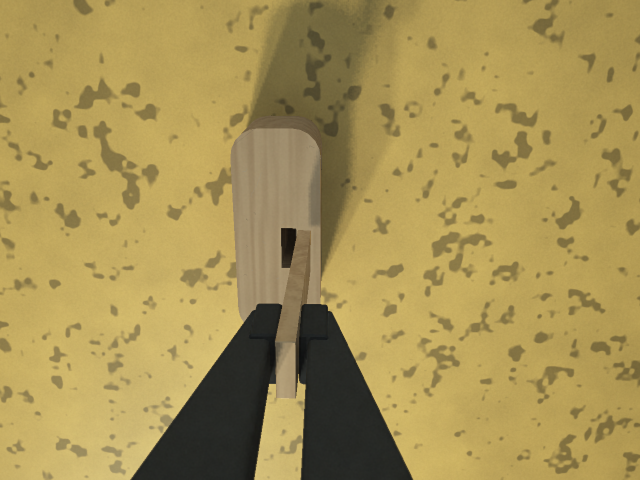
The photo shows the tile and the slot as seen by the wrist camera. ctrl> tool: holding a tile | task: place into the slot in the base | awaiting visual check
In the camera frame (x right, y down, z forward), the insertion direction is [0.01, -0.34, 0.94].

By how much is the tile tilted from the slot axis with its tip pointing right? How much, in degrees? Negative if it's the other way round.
1
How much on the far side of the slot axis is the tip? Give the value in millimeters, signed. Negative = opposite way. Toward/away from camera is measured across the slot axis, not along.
-5
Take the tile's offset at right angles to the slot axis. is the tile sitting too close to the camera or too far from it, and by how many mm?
too close to the camera, 5 mm
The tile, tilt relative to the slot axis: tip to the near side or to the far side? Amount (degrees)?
0°
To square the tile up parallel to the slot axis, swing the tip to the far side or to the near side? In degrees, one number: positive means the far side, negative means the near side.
0
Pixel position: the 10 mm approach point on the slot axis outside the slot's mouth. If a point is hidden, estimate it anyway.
x=287, y=257
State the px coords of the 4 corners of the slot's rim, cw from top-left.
x=280, y=228, x=296, y=228, x=296, y=267, x=281, y=267
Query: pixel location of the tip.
x=304, y=249
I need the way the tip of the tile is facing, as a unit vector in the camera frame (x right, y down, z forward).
[0.03, -0.33, 0.94]
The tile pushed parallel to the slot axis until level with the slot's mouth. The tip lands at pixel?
x=305, y=240
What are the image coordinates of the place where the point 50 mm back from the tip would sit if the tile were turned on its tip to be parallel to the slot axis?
x=297, y=308
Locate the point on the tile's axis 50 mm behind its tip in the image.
x=295, y=306
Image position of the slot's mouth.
x=288, y=248
